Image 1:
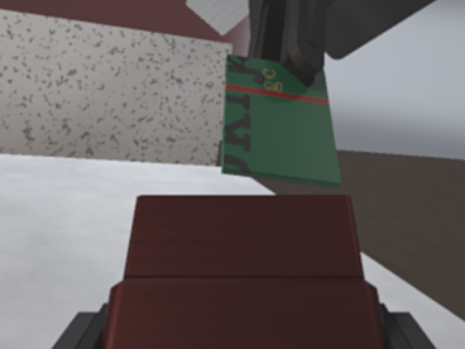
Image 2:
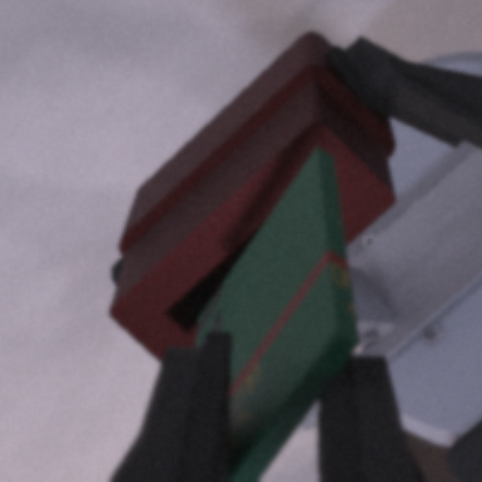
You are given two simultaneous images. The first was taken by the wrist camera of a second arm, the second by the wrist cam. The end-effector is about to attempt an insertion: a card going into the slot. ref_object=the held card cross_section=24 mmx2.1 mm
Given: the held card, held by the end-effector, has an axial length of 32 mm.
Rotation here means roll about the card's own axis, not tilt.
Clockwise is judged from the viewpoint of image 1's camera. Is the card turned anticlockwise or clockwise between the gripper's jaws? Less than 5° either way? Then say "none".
Anticlockwise
